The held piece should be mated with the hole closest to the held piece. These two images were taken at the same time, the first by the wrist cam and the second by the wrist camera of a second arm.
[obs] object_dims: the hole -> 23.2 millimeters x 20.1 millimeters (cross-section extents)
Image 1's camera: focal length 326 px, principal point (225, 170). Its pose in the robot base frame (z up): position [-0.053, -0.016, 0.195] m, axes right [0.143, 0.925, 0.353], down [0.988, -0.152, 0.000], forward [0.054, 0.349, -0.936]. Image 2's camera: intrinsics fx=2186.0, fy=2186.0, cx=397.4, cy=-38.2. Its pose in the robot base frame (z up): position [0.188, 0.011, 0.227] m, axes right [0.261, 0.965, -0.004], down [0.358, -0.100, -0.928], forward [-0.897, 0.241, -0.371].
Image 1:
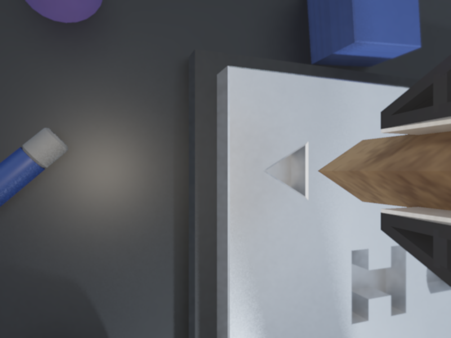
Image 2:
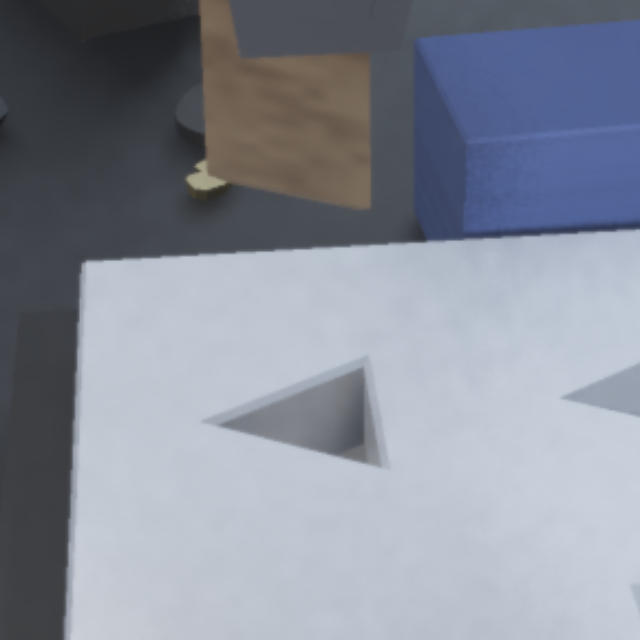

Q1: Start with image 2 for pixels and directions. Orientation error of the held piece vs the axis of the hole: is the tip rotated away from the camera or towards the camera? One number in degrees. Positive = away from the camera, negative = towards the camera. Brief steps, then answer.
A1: If it were straight, the held piece would be seen about 63° from end-on
It's seen about 63° from end-on
Its rear end leans 63 - 63 = 0°
Final answer: 0
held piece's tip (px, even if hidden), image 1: (345, 170)
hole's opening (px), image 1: (293, 170)
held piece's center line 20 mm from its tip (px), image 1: (394, 170)
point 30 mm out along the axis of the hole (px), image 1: (340, 170)
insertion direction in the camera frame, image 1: [-0.35, 0.00, 0.94]
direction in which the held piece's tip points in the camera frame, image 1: [-0.35, 0.00, 0.94]
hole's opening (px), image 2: (319, 413)
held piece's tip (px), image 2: (310, 177)
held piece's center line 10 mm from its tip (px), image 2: (309, 102)
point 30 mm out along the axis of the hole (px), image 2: (315, 201)
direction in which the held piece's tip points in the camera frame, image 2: [0.01, 0.93, 0.37]
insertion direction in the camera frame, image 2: [0.00, 0.93, 0.37]
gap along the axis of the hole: 33.3 mm
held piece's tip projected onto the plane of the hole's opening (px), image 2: (315, 414)
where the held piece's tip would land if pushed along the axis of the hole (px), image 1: (292, 170)
